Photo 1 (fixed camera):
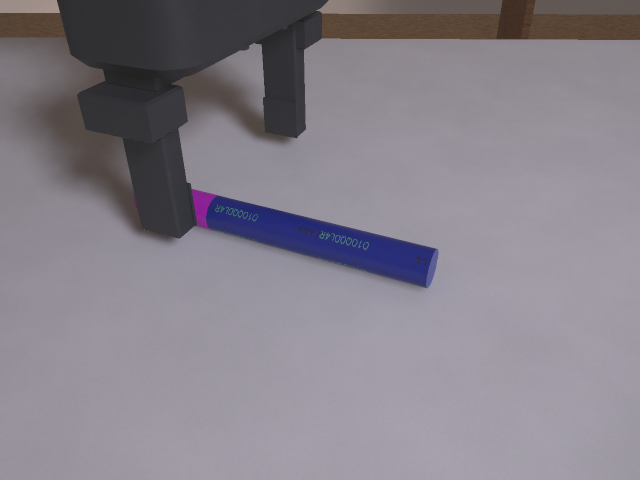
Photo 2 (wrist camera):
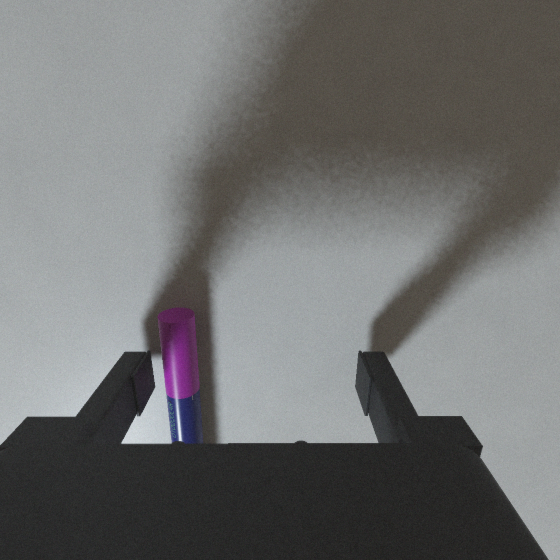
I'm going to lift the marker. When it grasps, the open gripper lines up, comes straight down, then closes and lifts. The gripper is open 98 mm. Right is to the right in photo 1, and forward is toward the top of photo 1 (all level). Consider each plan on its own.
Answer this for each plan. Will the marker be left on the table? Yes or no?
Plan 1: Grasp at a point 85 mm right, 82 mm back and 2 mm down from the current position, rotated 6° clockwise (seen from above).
No
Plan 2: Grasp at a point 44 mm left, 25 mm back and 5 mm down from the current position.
No
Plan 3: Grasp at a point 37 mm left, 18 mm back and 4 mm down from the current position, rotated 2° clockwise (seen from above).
No
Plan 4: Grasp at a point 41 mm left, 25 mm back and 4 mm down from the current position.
No
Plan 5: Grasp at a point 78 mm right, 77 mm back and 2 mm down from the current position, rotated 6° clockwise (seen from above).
No
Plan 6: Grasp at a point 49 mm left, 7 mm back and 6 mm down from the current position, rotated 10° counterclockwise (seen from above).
Yes
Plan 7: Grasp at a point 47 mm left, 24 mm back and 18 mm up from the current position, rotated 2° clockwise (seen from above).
Yes
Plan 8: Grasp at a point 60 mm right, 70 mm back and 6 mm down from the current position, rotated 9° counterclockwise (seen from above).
No
